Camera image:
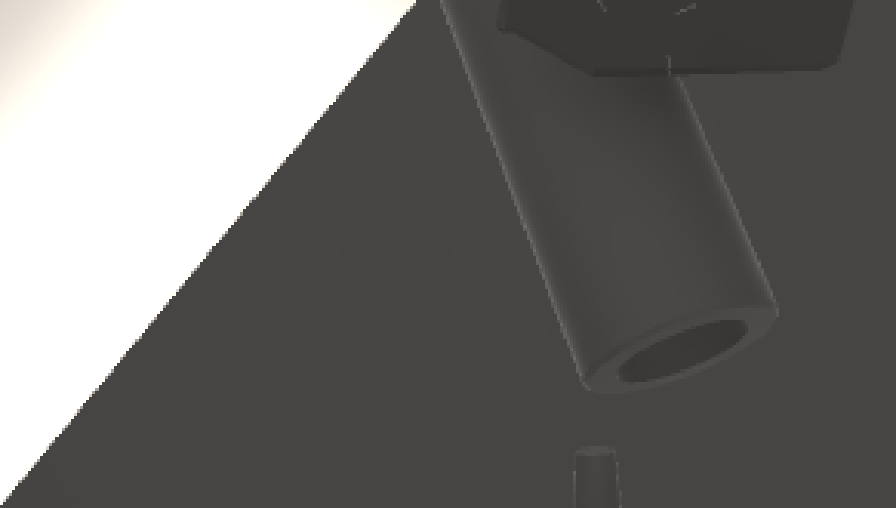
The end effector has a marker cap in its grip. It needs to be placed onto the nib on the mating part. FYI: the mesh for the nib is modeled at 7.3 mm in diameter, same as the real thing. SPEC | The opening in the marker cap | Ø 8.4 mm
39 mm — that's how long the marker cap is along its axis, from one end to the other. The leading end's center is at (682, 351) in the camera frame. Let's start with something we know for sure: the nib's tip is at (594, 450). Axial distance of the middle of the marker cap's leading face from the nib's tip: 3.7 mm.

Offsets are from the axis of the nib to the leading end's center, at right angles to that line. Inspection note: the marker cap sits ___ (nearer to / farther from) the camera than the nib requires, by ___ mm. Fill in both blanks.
Farther from, 10.3 mm
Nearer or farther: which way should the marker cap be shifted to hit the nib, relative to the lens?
Nearer
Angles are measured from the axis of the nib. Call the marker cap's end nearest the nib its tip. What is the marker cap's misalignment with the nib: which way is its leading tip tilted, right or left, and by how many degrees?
Right, 18 degrees
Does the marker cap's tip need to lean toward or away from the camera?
It needs to lean away from the camera.
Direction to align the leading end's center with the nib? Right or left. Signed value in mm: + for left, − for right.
5.1
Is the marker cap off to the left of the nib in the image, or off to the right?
It's off to the right.
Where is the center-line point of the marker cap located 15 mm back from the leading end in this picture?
(595, 133)
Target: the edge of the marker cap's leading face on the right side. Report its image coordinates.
(780, 316)
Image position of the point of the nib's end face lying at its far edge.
(595, 446)
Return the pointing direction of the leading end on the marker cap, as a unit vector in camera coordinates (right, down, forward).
[0.34, 0.87, -0.36]
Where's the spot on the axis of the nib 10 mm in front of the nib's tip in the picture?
(587, 262)
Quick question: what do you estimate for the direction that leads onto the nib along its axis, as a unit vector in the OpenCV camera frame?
[0.04, 1.00, 0.04]
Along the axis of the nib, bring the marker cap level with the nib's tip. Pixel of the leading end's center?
(685, 413)
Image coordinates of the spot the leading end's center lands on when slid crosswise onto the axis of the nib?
(591, 382)
